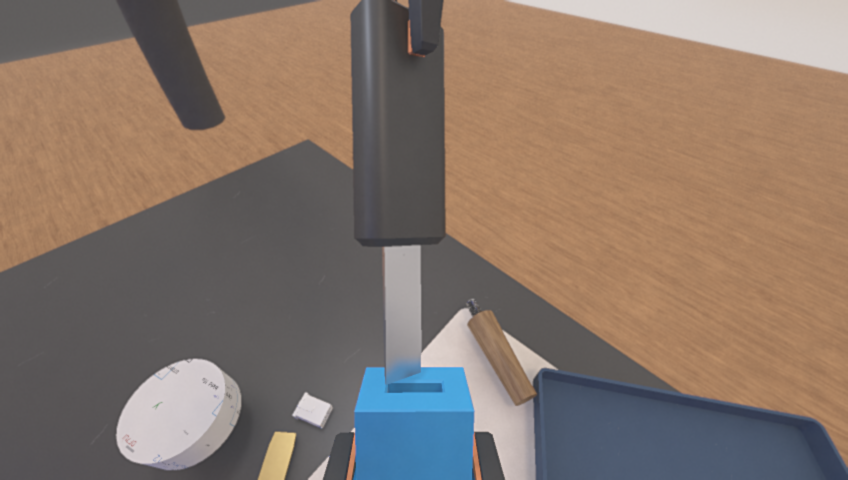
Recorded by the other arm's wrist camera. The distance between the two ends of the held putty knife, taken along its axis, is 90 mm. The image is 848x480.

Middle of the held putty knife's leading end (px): (403, 378)
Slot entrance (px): (414, 385)
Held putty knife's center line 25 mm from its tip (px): (402, 280)
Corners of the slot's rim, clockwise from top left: (388, 381), (441, 380), (442, 391), (386, 391)
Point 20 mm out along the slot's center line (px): (415, 312)
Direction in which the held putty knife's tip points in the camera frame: [0.01, 1.00, 0.03]
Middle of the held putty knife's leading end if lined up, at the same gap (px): (415, 377)
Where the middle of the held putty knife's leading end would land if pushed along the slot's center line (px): (403, 386)
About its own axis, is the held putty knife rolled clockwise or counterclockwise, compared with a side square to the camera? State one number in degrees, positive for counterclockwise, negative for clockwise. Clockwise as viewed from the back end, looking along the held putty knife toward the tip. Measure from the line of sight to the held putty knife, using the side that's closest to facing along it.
+35
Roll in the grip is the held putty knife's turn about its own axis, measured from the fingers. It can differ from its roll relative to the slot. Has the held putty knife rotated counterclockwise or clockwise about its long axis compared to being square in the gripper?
Counterclockwise
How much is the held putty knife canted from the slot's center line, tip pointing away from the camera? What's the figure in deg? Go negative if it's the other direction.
-8
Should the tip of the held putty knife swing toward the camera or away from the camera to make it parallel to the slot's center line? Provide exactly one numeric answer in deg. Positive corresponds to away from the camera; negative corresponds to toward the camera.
+8
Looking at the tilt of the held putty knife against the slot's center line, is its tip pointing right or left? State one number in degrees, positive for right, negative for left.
+1
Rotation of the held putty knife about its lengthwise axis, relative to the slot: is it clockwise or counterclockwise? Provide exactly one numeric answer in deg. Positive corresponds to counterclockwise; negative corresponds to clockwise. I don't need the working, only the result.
+37
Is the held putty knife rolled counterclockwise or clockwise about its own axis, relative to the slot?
Counterclockwise
